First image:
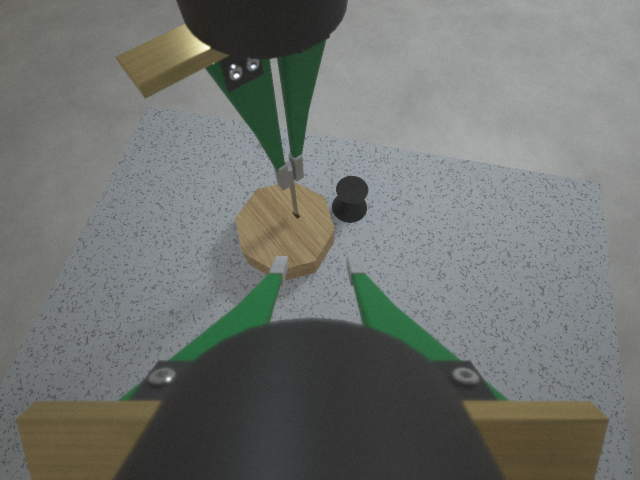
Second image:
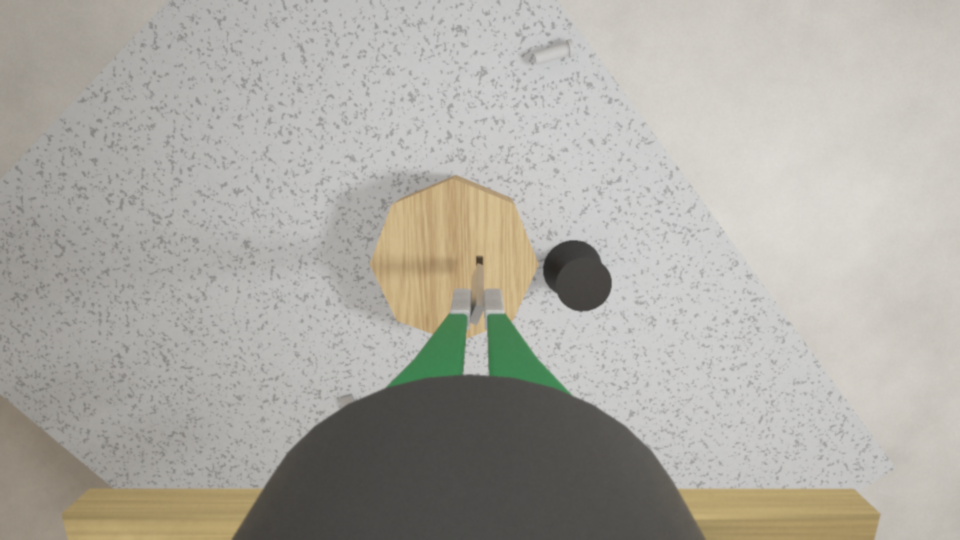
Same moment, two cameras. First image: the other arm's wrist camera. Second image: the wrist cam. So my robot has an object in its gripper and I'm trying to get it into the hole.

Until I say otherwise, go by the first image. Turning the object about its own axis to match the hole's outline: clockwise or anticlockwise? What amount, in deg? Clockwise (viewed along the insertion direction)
anticlockwise, 23°

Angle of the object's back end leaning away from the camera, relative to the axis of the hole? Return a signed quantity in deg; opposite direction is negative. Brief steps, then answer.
If it were straight, the object would be seen about 28° from end-on
It's seen about 28° from end-on
Its back end leans 28 - 28 = 0°
Answer: 0

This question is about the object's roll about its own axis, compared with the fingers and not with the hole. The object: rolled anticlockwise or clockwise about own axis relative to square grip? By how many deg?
clockwise, 23°

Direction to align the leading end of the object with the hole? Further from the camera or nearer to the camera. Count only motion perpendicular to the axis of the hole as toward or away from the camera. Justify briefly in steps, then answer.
The first image: tip at (295, 209), hole at (296, 214)
The second image: tip at (477, 271), hole at (479, 263)
Let g be the gap along the axis, d the offset away from the first image's camera, and s the offset to the right in the first image
s ≈ -0.1 mm
In the first image it looks 3.9 mm out along the axis: 0.46 g + 0.89 d = 3.9
In the second image it looks 3.8 mm out along the axis: 0.24 g - 0.86 d + 0.46 s = 3.8
Solving: g = 11.1 mm, d = -1.4 mm
Answer: further

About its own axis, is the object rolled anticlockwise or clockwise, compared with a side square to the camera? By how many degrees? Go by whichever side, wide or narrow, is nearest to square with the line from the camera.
Can't tell exactly from this view: probably between 0° and 31° anticlockwise. I'd look again from closer, or from another side.
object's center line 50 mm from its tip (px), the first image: (290, 174)
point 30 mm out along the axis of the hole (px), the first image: (293, 196)
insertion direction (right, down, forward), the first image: [0.00, 0.39, 0.92]
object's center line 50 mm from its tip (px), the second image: (476, 306)
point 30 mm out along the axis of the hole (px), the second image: (479, 280)
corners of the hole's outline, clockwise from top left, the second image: (475, 255), (483, 255), (483, 270), (475, 270)
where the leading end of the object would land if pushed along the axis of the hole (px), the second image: (478, 265)
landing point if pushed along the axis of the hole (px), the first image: (296, 216)
